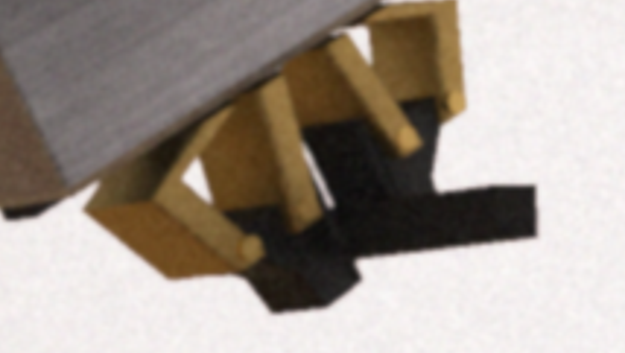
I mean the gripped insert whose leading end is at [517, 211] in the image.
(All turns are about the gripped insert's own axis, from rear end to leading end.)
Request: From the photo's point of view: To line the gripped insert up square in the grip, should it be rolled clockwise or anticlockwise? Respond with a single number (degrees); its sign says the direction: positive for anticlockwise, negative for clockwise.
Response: 30

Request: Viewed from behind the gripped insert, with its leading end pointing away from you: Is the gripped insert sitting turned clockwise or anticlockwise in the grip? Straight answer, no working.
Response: Anticlockwise
